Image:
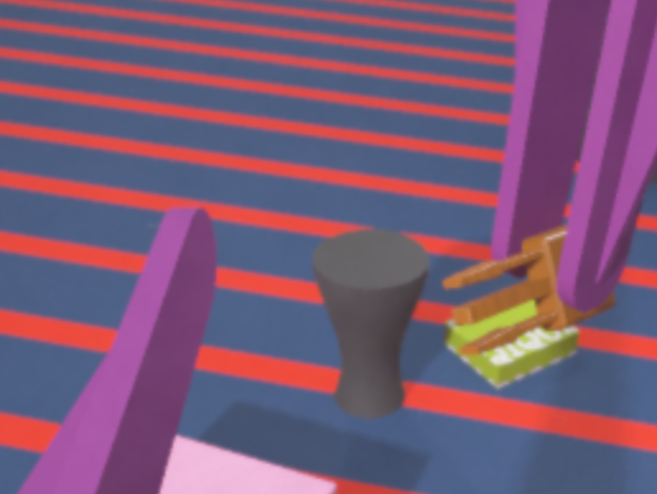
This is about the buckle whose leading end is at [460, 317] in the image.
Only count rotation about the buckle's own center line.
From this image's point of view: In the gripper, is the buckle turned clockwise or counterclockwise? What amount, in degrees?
Counterclockwise, 30°

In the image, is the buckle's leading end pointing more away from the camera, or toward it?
Toward

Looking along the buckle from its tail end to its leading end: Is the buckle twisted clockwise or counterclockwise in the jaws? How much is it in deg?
Clockwise, 30°

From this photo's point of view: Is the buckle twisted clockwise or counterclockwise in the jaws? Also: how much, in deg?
Counterclockwise, 30°

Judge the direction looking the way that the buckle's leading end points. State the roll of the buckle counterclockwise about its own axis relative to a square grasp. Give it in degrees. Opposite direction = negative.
-30
